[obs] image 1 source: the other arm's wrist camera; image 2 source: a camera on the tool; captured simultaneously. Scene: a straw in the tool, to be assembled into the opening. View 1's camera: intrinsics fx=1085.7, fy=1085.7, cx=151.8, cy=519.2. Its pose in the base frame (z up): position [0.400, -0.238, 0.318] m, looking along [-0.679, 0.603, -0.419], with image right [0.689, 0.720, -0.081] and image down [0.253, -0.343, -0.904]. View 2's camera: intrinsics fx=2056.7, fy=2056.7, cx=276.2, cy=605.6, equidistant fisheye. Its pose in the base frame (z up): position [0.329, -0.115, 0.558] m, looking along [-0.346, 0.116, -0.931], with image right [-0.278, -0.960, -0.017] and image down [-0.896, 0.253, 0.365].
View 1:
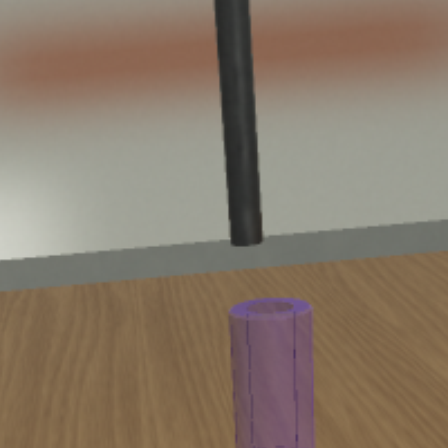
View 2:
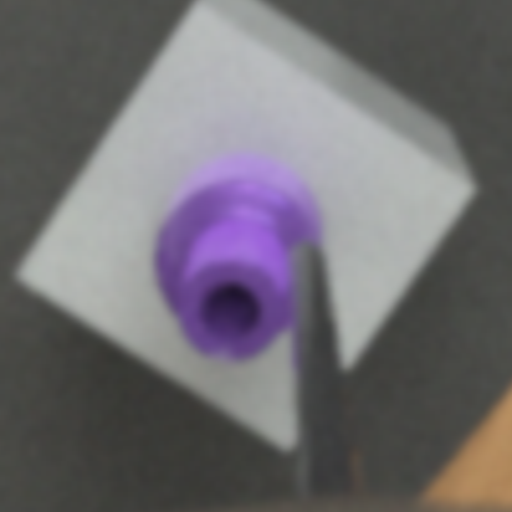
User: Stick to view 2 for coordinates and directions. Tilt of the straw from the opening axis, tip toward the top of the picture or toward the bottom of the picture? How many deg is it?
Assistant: 0°
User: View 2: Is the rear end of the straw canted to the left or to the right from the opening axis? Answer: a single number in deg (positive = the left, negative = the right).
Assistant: -1
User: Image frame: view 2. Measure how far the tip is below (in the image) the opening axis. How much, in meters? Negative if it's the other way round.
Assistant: -0.0107
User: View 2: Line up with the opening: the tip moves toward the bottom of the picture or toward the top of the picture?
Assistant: Down
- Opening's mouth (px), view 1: [270, 307]
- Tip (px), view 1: [246, 242]
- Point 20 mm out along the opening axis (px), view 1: [266, 198]
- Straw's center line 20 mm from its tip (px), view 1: [239, 118]
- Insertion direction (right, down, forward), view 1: [0.08, 0.90, 0.42]
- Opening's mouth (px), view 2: [230, 311]
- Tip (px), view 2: [306, 261]
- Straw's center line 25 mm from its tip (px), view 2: [311, 301]
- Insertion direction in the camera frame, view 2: [0.02, -0.37, 0.93]
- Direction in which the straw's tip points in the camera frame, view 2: [-0.01, -0.36, 0.93]
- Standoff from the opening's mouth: 0.0152 m
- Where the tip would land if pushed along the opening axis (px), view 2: [307, 239]
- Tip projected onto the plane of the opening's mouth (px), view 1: [250, 329]
